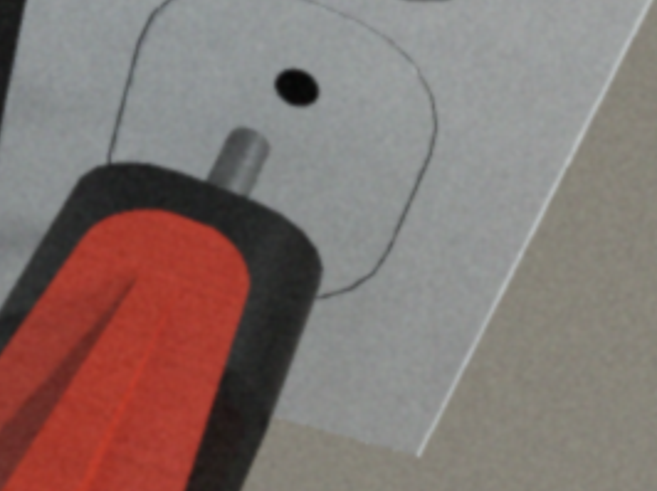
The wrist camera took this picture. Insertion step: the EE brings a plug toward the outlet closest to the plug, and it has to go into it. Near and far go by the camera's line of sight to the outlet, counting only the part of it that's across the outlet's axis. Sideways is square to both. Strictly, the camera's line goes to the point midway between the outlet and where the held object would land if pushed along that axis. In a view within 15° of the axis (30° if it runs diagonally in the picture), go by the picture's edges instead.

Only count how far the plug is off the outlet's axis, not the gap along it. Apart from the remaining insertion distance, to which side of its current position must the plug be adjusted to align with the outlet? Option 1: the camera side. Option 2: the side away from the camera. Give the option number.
1
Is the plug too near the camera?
No
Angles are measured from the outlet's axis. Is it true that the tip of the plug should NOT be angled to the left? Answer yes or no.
no
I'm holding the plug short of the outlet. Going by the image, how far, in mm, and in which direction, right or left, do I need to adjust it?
2.5 mm, right
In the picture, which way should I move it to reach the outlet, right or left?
right
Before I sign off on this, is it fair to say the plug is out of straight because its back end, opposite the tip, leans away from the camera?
Yes
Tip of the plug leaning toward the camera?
Yes
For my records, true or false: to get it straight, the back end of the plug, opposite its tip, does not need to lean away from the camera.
True
